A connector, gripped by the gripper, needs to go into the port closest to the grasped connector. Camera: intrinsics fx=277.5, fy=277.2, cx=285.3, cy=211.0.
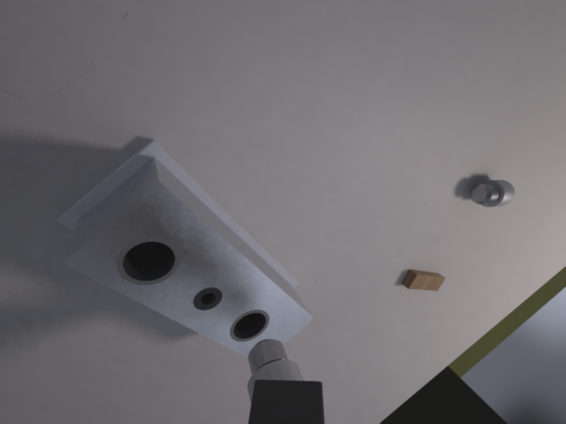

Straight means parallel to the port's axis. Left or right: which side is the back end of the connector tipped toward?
Left
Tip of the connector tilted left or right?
Right
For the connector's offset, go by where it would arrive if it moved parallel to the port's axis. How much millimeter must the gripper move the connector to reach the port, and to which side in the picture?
1.8 mm to the left
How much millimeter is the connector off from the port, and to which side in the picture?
1.8 mm to the right
